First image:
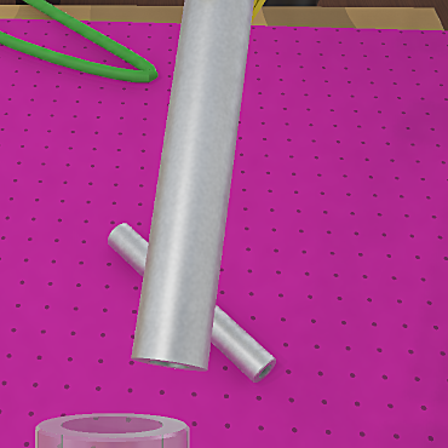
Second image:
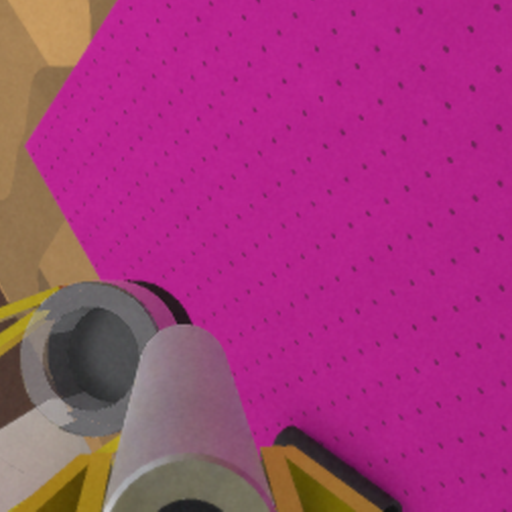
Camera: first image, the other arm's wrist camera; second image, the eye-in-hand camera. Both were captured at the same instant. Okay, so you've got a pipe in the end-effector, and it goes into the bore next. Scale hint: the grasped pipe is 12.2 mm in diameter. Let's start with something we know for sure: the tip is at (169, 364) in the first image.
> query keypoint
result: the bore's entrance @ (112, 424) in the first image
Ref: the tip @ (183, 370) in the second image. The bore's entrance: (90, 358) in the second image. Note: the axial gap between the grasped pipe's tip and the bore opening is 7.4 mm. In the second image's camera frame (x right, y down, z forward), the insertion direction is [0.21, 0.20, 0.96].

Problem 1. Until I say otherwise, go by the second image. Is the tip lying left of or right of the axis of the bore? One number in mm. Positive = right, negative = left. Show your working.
Tip at (183, 370), bore at (90, 358)
Gap along the axis ≈ 7.4 mm
Pushed straight in, it lands at (194, 366)
Its miss has a component of 103.8 px right
Scale that way ≈ 6.81 px/mm
Offset = 103.8 / 6.81 = 15.2 mm
=> 15.2
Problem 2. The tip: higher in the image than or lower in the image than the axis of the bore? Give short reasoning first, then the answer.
Tip at (183, 370), bore at (90, 358)
Gap along the axis ≈ 7.4 mm
Pushed straight in, it lands at (194, 366)
Its miss has a component of 6.2 px down in the image
Scale that way ≈ 7.3 px/mm
Offset = 6.2 / 7.3 = 0.8 mm
=> lower
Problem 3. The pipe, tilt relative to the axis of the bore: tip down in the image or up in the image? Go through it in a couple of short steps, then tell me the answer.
Tip at (183, 370)
50 mm back along its center line: (186, 441)
If it were straight, that would be at (73, 412)
The difference has a component of 28.2 px down in the image
At about 11.12 px/mm, that's 28.2 / 11.12 = 2.5 mm
Its back end leans asin(2.5 / 50) = 3° that way, so its tip points up in the image
=> up
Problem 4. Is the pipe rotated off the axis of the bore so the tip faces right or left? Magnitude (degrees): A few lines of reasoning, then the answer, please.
Tip at (183, 370)
50 mm back along its center line: (186, 441)
If it were straight, that would be at (73, 412)
The difference has a component of 109.3 px right
At about 10.24 px/mm, that's 109.3 / 10.24 = 10.7 mm
Its back end leans asin(10.7 / 50) = 12° that way, so its tip points left
=> left, 12°
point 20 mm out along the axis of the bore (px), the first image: (111, 282)
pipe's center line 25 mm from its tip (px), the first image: (189, 214)
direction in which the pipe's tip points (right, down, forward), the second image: [0.00, 0.15, 0.99]
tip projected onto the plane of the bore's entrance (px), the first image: (169, 411)
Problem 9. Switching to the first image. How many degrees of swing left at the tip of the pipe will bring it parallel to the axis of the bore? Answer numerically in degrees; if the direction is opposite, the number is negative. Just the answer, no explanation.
-9
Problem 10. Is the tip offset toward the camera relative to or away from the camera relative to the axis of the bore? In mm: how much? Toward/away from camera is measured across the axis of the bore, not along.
away, 12.6 mm
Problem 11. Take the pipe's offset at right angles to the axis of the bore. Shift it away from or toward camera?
Toward
